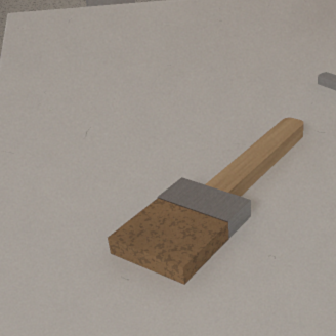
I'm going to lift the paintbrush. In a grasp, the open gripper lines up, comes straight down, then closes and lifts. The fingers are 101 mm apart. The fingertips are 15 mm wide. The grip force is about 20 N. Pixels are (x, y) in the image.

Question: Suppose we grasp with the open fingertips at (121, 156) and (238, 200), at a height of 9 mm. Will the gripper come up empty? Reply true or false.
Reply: true
